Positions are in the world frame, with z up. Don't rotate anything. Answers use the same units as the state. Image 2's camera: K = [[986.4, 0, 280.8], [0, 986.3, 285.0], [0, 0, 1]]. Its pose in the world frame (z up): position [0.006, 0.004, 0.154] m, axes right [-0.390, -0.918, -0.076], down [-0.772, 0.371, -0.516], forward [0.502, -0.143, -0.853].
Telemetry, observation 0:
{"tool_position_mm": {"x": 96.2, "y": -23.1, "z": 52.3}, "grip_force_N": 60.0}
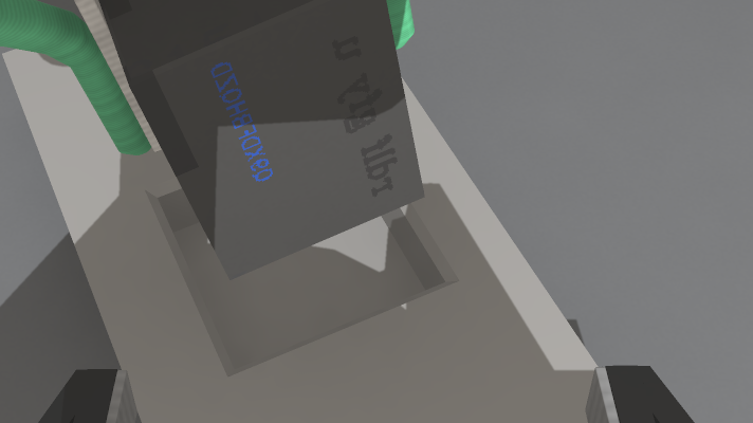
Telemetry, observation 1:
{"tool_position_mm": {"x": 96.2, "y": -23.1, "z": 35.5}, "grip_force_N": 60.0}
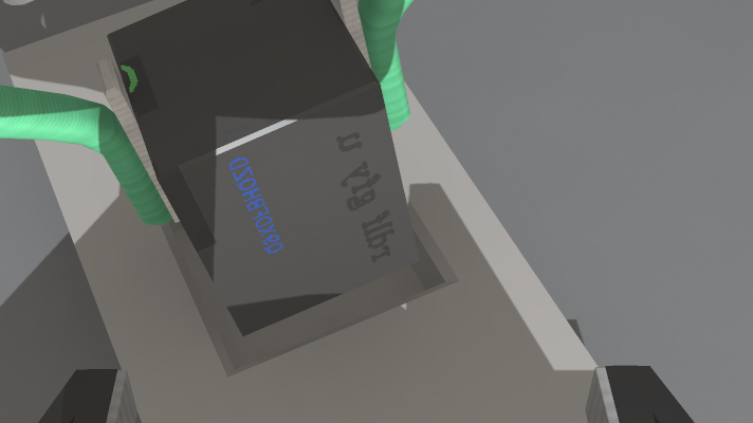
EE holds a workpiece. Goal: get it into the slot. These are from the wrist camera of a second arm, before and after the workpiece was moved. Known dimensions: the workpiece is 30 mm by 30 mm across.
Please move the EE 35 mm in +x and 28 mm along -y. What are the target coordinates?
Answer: {"x": 131.2, "y": -51.1, "z": 35.5}

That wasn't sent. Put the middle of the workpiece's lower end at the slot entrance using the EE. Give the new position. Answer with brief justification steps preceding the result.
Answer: Now at {"x": 96.2, "y": -23.1, "z": 35.5}
Move by {"x": 2.5, "y": 0.2, "z": -3.5}
x: 96.2 + 2.5 = 98.7
y: -23.1 + 0.2 = -22.9
z: 35.5 - 3.5 = 32.0
=> {"x": 98.7, "y": -22.9, "z": 32.0}

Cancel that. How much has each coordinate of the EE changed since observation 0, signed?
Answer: {"x": 0.0, "y": 0.0, "z": -16.8}
